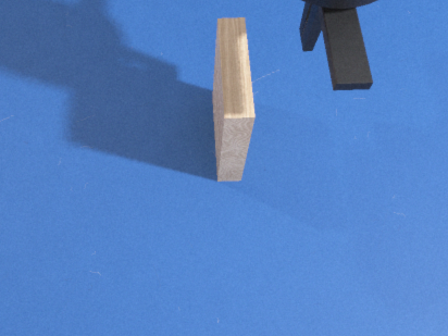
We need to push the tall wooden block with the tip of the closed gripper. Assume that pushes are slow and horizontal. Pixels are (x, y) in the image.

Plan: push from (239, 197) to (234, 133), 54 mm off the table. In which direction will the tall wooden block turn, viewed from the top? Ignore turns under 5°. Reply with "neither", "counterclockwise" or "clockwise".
neither
